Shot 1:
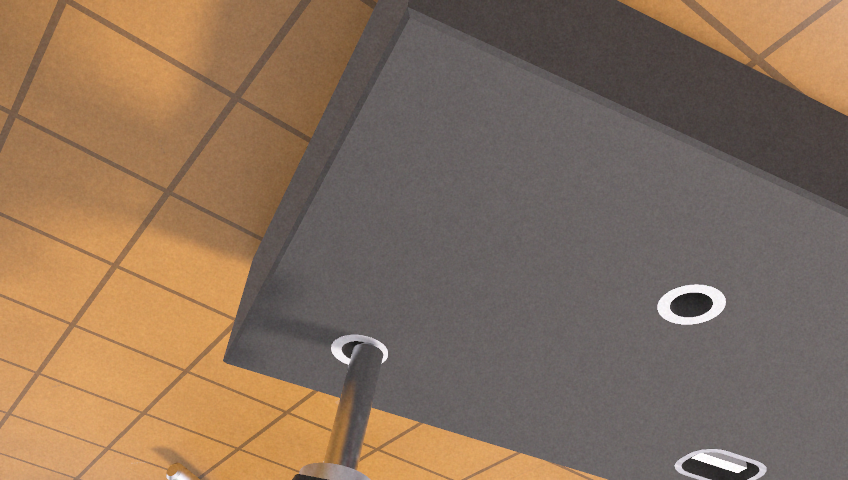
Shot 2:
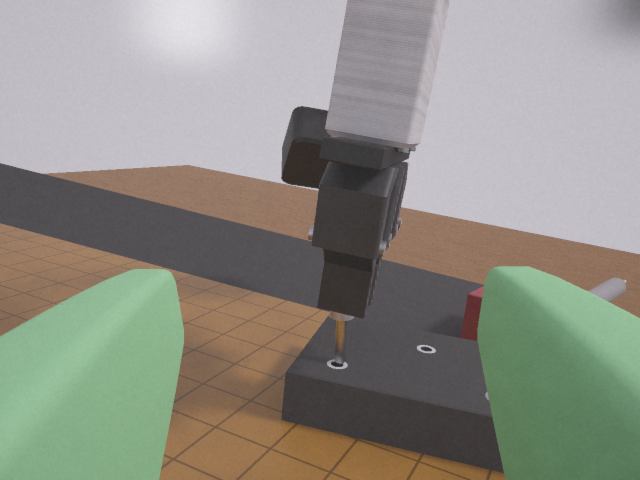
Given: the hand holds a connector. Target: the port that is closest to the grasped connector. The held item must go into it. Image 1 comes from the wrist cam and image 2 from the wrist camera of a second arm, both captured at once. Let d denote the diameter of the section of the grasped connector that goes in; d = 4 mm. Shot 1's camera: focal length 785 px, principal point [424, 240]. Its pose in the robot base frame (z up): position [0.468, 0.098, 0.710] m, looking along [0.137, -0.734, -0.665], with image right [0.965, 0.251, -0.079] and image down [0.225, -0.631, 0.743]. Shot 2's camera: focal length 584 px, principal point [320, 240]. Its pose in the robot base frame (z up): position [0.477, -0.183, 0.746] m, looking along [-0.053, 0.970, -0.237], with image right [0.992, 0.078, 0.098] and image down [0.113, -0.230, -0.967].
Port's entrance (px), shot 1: [359, 351]
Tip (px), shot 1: [369, 348]
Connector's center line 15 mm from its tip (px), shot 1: [342, 456]
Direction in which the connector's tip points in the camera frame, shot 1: [0.16, -0.75, 0.65]
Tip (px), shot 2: [340, 362]
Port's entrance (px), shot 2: [337, 364]
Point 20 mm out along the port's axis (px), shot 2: [343, 312]
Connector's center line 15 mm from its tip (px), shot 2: [341, 323]
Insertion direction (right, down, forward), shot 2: [-0.10, 0.97, 0.24]
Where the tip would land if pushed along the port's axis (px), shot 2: [340, 362]
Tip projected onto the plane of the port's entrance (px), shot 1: [369, 347]

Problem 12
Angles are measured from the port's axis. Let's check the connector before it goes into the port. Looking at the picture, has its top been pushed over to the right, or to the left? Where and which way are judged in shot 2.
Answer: Left

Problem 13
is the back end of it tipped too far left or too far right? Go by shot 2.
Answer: left

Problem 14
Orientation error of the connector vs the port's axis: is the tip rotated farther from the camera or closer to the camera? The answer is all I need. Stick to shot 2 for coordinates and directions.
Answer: Farther

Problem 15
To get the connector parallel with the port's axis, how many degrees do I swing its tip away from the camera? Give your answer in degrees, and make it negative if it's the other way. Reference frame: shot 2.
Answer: -2

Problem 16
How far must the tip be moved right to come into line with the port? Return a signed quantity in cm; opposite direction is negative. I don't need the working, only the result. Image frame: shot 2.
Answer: -0.10

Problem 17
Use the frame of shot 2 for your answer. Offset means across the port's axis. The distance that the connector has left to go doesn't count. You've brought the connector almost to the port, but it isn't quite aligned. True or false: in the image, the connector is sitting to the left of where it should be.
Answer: False

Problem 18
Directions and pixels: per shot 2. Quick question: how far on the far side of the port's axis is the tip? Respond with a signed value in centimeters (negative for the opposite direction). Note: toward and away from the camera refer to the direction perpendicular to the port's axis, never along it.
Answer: 0.14

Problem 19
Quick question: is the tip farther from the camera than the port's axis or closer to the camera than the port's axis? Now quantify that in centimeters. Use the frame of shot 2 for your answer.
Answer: Farther, 0.14 cm
